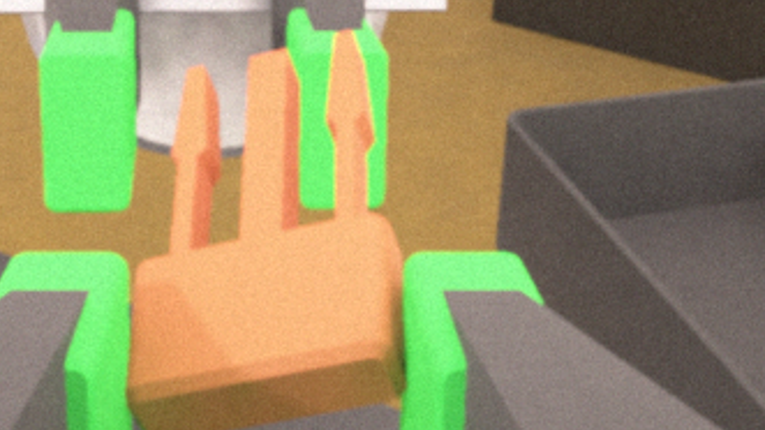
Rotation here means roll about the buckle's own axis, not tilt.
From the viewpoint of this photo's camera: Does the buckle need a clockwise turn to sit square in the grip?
yes
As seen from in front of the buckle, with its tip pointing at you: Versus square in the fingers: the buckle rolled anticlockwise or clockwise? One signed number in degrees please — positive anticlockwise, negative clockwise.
-18
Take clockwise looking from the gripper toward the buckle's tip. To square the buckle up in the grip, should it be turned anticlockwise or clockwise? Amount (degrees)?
clockwise, 18 degrees
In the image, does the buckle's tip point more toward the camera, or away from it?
away
